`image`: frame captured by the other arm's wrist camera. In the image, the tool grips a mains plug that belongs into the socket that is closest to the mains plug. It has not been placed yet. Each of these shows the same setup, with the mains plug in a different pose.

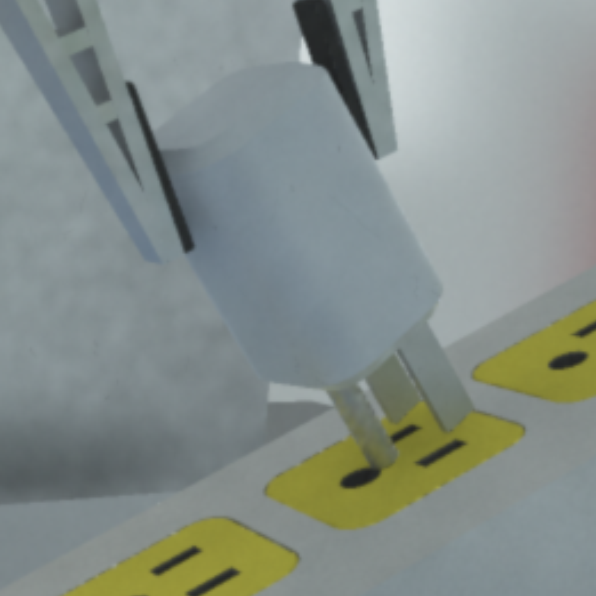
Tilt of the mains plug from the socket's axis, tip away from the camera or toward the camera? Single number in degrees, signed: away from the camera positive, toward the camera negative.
5
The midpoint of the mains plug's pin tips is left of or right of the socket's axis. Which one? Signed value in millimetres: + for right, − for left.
4
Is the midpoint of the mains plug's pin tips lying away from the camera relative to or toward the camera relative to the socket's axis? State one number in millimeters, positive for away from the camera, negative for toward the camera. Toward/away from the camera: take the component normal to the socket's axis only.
2
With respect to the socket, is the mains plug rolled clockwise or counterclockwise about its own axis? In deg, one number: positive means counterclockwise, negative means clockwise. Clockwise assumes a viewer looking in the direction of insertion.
7
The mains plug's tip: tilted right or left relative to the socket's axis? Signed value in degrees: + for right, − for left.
10

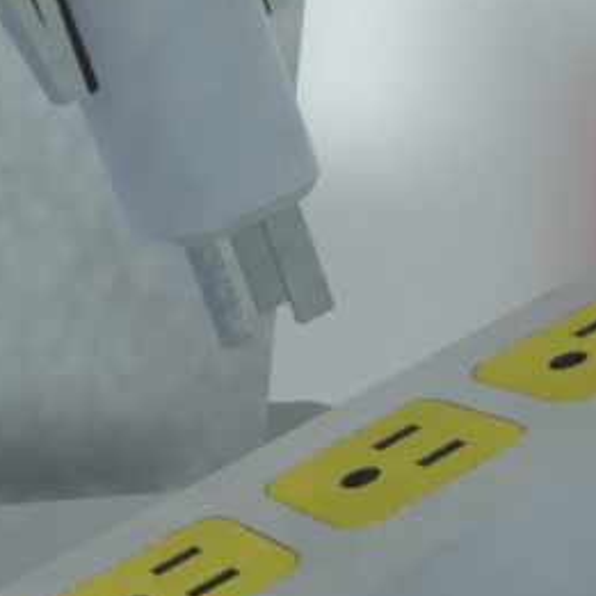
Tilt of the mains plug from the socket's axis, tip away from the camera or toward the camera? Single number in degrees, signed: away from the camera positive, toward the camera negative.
0
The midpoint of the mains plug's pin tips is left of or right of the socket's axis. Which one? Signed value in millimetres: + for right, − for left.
-11
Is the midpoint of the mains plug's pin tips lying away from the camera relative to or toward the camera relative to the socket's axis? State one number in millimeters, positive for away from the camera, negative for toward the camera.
6
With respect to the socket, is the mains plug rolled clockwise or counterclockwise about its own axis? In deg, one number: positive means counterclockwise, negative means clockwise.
0
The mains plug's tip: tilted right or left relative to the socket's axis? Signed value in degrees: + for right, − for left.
0

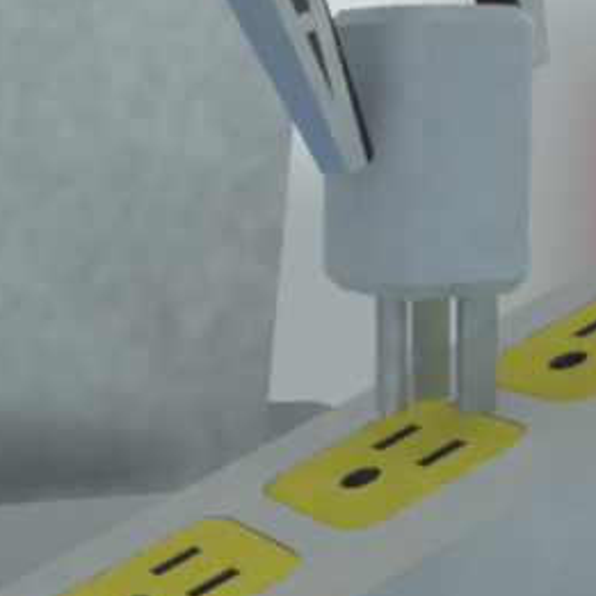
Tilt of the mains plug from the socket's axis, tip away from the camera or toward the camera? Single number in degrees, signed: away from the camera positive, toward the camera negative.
-10
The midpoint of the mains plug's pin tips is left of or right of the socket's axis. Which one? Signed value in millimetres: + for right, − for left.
7
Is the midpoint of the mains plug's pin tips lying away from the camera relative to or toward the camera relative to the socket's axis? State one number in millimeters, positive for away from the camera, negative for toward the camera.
3
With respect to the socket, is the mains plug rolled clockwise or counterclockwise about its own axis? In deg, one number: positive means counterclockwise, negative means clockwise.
0
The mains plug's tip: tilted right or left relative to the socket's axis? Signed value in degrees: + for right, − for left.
-19

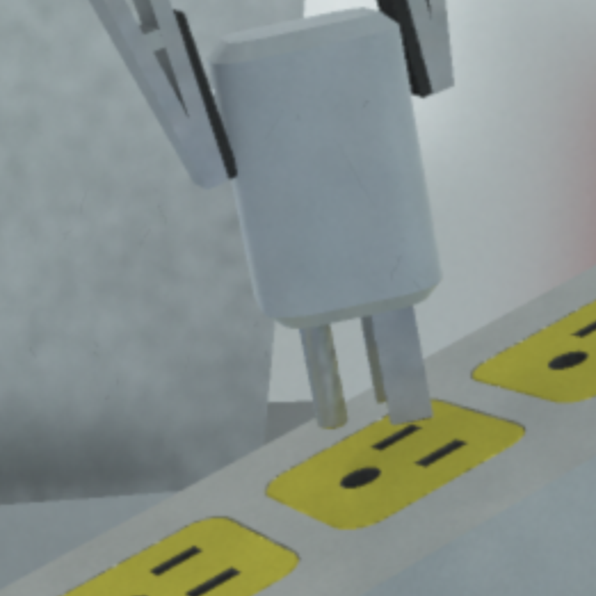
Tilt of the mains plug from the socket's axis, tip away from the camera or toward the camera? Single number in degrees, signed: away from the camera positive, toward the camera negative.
-4
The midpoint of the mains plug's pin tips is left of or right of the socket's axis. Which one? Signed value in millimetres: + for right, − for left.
-1
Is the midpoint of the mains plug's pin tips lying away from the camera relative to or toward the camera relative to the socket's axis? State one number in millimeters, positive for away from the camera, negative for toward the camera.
2
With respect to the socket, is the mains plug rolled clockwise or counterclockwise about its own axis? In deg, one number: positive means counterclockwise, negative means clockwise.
-22
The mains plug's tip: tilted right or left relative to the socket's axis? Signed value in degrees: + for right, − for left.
-8

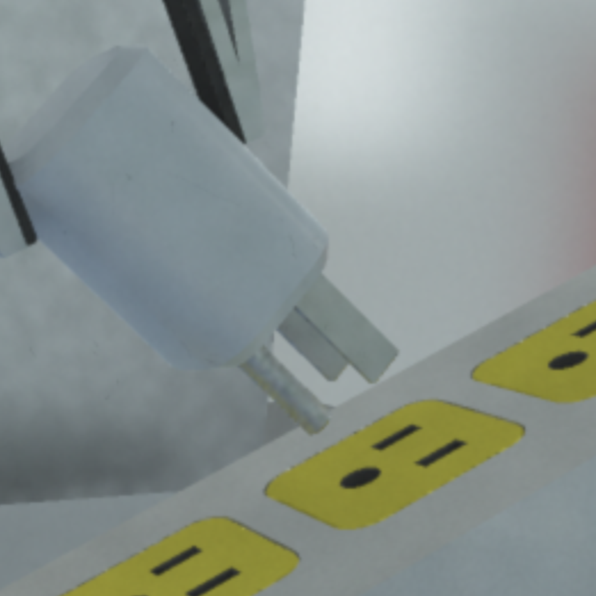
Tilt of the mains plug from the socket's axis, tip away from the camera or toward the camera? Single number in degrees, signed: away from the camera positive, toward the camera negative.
3
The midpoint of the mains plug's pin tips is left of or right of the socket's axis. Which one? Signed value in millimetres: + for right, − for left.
-3
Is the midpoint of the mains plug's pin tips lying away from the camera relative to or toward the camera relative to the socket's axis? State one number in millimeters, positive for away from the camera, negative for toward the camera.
-5
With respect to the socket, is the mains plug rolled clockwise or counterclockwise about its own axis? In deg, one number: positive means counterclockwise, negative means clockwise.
3
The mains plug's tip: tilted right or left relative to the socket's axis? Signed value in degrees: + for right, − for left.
24
